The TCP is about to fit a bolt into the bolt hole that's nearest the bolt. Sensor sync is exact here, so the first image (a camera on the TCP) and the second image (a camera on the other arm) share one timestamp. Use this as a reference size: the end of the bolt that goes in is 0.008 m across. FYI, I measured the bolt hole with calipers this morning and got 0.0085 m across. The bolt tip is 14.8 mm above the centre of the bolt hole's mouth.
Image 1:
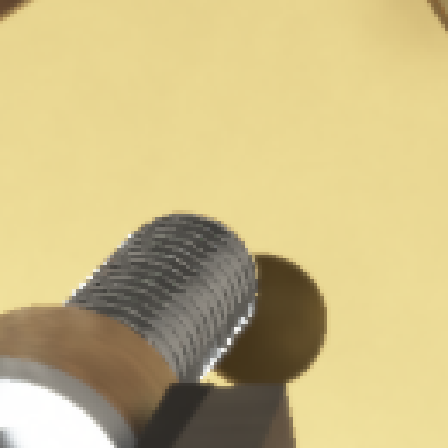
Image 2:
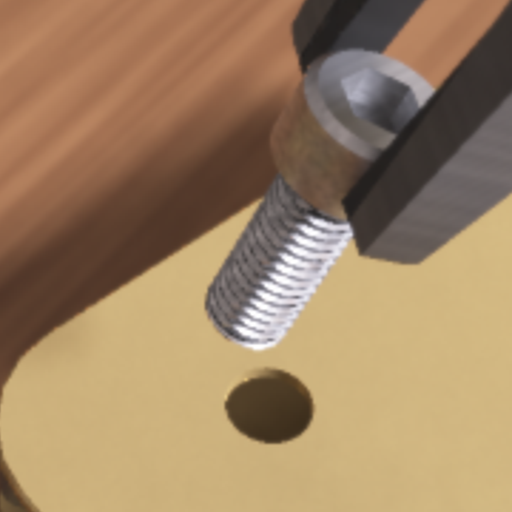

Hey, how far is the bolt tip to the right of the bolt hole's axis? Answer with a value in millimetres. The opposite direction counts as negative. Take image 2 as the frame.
-3
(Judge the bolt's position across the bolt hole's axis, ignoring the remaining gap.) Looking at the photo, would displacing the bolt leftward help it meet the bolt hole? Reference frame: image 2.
No
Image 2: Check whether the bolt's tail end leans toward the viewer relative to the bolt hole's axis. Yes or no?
No
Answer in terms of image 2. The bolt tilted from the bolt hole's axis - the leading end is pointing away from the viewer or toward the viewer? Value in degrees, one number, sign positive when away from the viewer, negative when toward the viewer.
-5
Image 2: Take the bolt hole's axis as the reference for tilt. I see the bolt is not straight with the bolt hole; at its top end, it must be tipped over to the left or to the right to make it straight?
It must be tipped to the left.
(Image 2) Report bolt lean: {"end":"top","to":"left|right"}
{"end":"top","to":"right"}
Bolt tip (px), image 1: (191, 275)
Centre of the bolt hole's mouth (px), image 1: (259, 321)
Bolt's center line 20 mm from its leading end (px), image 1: (70, 415)
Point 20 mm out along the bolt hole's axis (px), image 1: (156, 341)
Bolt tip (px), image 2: (244, 314)
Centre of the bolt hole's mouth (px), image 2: (269, 404)
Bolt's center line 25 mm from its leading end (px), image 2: (363, 130)
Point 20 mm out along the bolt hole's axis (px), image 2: (288, 279)
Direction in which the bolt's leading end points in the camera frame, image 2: [-0.28, 0.66, 0.69]
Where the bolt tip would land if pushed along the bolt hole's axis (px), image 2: (233, 405)
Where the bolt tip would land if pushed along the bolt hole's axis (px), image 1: (264, 266)
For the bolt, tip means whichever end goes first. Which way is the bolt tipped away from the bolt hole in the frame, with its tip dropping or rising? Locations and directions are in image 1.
rising
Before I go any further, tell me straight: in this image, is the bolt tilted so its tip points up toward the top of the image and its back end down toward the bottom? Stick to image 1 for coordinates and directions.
Yes
